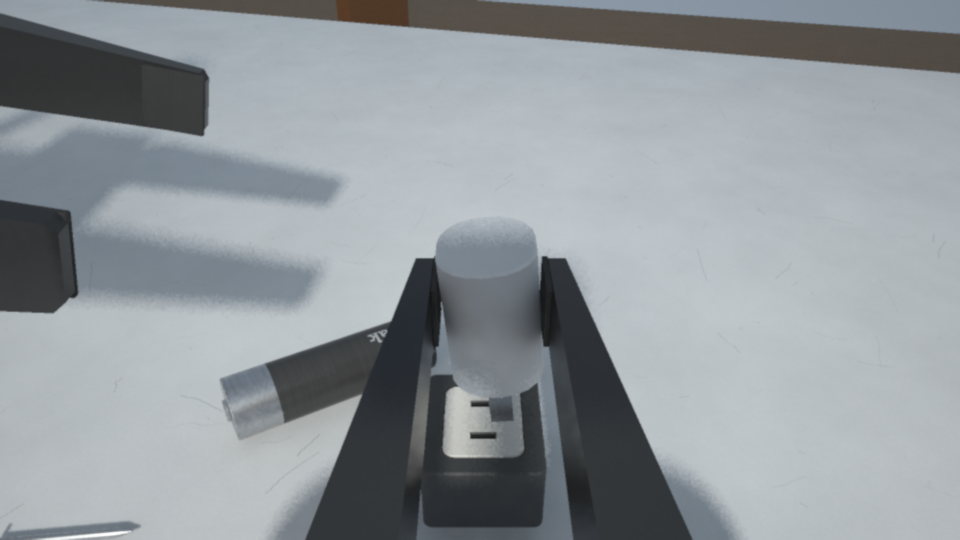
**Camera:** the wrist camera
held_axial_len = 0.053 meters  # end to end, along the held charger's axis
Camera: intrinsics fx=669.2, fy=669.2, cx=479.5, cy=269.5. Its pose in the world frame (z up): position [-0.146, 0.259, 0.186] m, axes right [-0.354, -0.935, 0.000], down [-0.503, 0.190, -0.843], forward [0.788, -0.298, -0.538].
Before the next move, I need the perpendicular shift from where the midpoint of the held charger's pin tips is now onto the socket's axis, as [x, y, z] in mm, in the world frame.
[1.8, 5.1, 0.0]

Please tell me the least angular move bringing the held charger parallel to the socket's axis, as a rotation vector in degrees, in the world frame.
[5, -2, 0]

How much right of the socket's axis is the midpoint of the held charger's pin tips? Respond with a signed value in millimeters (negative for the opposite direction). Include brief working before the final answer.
Tip at [501, 404], socket at [483, 419]
Gap along the axis ≈ 5.7 mm
Pushed straight in, it lands at [501, 418]
Its miss has a component of 18.4 px right
Scale that way ≈ 3.43 px/mm
Offset = 18.4 / 3.43 = 5.4 mm
Answer: +5.4

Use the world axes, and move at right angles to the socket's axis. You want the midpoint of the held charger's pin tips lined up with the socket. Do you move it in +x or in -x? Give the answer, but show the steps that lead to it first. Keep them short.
Move right ≈ -5.4 mm, along [-0.38, -0.93, 0.00]
Move away from the camera ≈ -0.3 mm, along [0.93, -0.38, 0.00]
x: -5.4 × -0.38 + -0.3 × 0.93 = 1.8 mm
Answer: +x

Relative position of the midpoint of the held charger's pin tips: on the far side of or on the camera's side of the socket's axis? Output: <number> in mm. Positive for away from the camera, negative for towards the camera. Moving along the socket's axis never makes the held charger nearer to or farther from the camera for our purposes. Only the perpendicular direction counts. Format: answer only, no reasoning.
+0.3

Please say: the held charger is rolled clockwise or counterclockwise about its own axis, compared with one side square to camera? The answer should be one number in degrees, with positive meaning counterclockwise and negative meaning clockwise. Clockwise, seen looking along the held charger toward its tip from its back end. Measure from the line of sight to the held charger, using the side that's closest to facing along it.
-2

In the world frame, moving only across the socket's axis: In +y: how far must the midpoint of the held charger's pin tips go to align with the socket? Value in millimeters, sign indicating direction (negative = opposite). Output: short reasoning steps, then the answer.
Move right ≈ -5.4 mm, along [-0.38, -0.93, 0.00]
Move away from the camera ≈ -0.3 mm, along [0.93, -0.38, 0.00]
y: -5.4 × -0.93 + -0.3 × -0.38 = 5.1 mm
Answer: +5.1

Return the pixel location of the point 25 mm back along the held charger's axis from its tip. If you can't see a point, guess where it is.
[494, 335]

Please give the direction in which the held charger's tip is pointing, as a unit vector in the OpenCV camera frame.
[0.09, 0.84, 0.53]

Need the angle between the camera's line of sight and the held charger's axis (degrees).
46

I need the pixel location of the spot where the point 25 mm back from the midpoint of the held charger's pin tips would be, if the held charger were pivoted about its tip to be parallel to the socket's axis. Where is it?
[503, 335]
